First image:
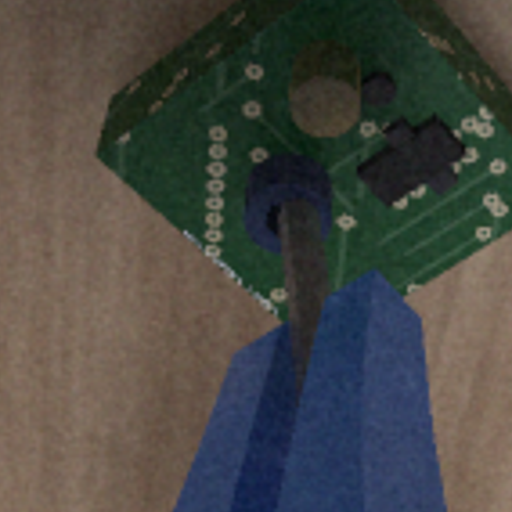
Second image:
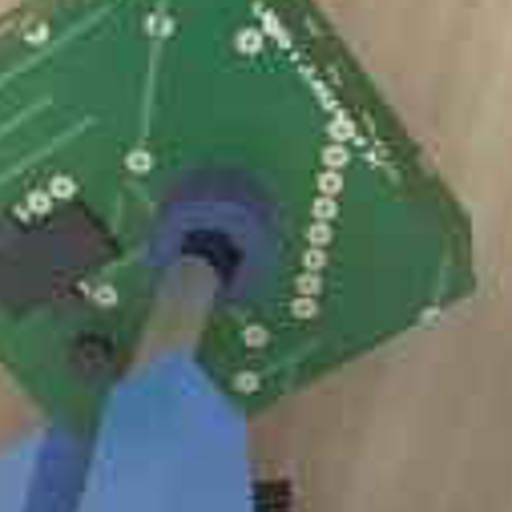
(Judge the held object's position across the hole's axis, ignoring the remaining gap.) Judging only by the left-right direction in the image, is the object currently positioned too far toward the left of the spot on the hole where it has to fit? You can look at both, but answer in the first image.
No

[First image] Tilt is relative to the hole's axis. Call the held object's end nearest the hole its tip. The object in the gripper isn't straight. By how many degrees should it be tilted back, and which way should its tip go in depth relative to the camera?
5°, tip toward the camera

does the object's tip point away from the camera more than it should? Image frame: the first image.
yes

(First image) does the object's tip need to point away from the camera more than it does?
no

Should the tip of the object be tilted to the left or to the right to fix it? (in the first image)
The tip should be tilted to the right.

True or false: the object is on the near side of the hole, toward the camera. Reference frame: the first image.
True

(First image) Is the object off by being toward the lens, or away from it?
Toward the lens, 1.5 mm.

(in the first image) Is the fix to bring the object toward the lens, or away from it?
Away from the lens, 1.5 mm.
